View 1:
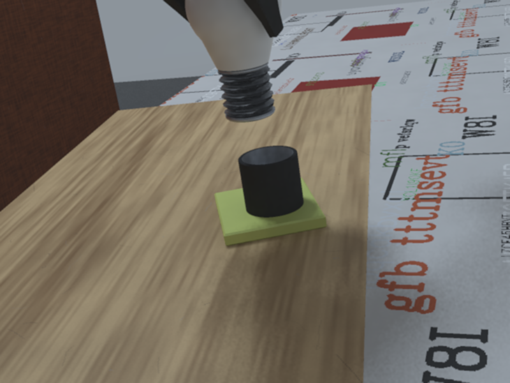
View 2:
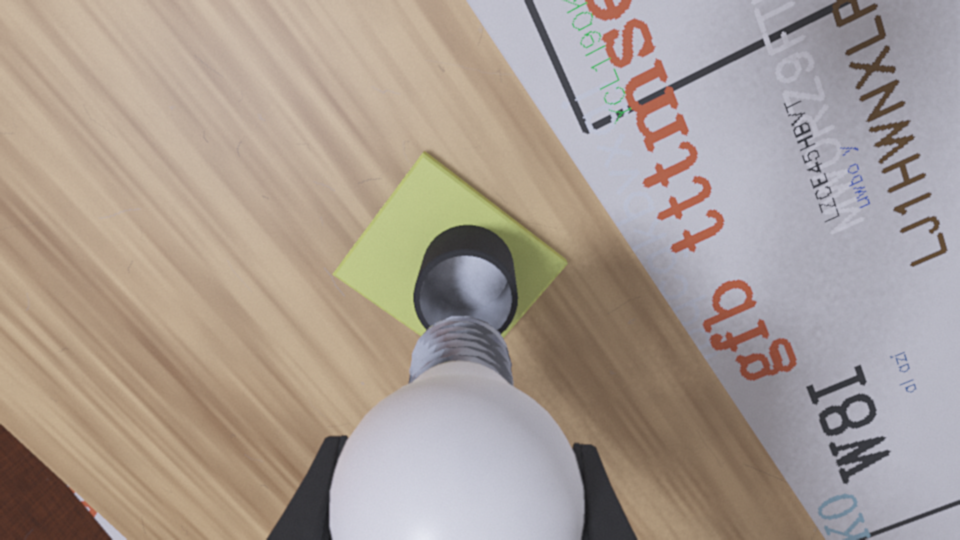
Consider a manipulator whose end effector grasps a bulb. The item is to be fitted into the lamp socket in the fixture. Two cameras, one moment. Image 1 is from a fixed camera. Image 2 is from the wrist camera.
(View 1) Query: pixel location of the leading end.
[250, 114]

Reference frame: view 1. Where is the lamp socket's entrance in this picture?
[267, 155]

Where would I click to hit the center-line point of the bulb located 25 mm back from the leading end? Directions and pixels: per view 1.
[243, 65]

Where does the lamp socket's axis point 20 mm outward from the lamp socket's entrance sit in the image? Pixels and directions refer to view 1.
[262, 118]

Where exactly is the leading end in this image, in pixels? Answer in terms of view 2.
[461, 358]

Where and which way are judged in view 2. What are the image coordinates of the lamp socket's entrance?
[465, 299]

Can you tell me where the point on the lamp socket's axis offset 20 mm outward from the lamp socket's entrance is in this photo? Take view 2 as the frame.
[463, 327]

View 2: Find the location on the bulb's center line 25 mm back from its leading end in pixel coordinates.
[460, 410]

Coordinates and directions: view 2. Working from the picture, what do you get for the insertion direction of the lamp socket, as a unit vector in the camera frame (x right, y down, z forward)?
[0.01, -0.32, 0.95]

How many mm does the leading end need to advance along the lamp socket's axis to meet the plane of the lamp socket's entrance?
24.0 mm

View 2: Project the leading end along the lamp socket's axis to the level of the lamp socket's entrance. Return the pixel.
[464, 322]

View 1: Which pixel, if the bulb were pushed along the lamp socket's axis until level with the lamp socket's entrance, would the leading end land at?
[257, 159]

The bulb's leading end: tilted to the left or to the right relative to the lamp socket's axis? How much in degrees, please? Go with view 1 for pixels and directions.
0°

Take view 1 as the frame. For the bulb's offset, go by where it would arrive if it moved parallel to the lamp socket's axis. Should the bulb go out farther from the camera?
Yes

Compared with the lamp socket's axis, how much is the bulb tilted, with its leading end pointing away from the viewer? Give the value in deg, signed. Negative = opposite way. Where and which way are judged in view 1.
2

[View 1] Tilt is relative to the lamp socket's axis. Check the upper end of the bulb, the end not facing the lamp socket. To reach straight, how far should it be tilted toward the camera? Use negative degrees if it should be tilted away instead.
-2°

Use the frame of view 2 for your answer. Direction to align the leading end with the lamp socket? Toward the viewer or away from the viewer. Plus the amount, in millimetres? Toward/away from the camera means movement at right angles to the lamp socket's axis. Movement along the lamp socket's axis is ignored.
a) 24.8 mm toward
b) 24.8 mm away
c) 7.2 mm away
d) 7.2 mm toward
d

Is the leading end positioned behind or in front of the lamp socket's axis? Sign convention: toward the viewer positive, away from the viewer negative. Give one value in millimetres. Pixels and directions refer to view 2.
-7.2

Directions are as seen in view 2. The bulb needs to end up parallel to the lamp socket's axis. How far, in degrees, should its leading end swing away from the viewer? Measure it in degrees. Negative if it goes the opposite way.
1
